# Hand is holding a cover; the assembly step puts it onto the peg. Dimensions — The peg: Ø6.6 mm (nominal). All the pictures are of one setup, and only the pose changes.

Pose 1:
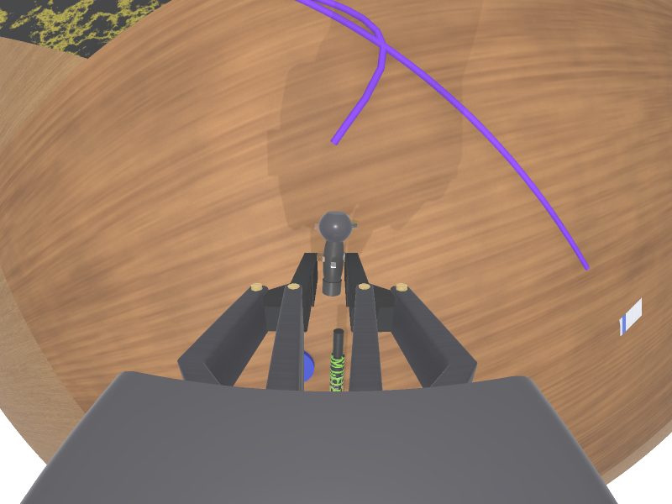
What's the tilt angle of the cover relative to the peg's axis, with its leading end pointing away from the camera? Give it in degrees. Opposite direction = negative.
0

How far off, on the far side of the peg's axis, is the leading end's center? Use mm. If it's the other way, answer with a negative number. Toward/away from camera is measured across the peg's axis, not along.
-3

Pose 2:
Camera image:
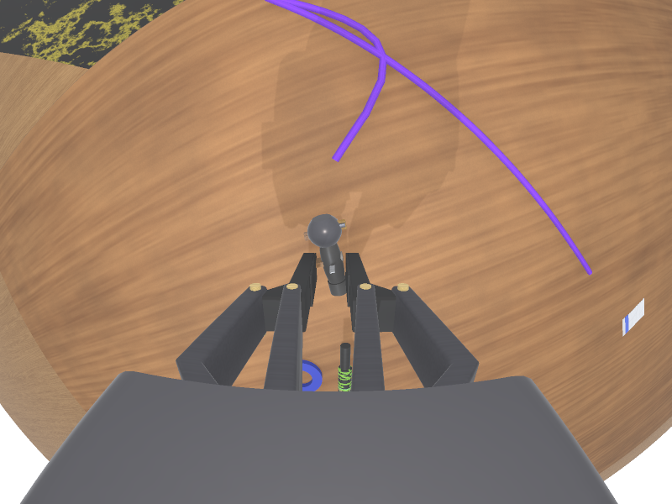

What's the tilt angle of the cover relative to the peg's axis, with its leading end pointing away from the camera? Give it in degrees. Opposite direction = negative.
8

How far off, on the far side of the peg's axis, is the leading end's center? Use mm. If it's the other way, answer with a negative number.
2

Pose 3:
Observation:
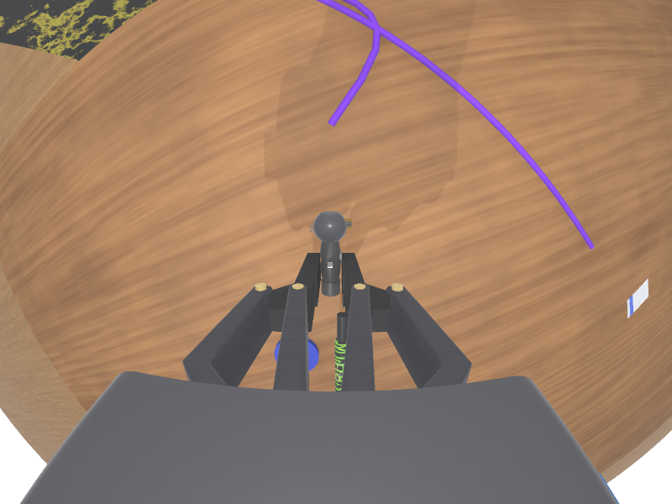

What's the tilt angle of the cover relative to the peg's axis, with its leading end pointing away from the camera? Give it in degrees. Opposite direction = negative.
0

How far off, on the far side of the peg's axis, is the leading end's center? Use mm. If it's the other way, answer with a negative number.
-3

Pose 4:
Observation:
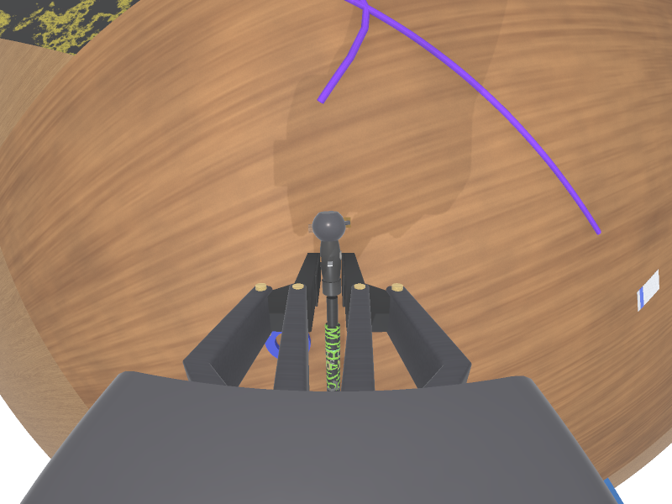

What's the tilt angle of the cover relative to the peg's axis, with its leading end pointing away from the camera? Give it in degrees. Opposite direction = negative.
-1

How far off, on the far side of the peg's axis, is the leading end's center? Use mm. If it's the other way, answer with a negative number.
0

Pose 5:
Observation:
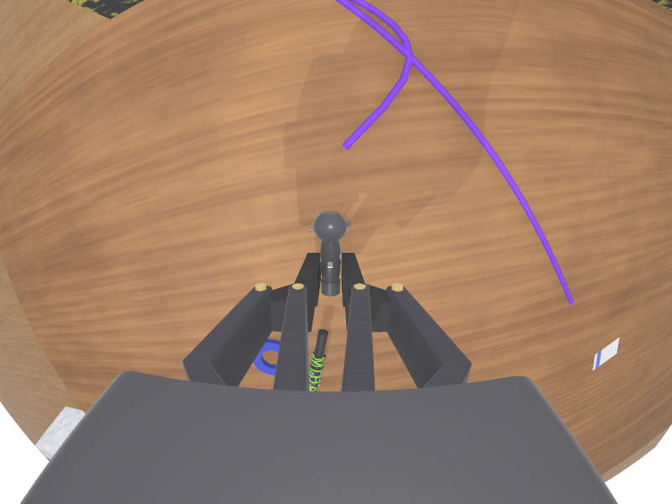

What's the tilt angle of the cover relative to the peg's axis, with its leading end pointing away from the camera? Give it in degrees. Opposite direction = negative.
-2

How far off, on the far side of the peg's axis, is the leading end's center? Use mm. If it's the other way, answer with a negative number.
-4
